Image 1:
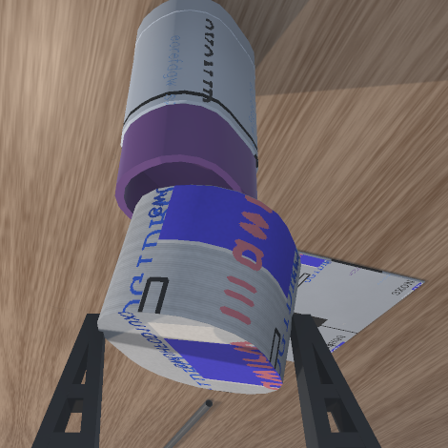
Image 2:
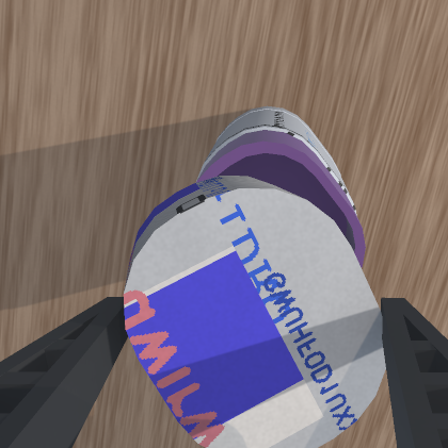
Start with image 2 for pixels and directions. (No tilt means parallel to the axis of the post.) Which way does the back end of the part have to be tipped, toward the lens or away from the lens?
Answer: Away from the lens
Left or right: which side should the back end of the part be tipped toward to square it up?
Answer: Left
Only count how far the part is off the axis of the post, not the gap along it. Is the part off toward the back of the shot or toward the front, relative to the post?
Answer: Toward the back
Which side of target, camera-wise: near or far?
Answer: Far.
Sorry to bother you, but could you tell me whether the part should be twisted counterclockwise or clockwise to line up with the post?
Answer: Counterclockwise
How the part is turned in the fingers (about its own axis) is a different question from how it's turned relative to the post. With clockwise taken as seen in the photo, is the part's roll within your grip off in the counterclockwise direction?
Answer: Yes
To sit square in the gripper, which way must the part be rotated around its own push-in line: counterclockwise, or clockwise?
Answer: It must be rotated clockwise, by 25.5 degrees.
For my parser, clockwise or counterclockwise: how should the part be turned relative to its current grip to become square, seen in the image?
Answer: clockwise
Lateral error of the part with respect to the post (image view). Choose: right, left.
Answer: Left
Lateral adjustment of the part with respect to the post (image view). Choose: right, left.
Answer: Right
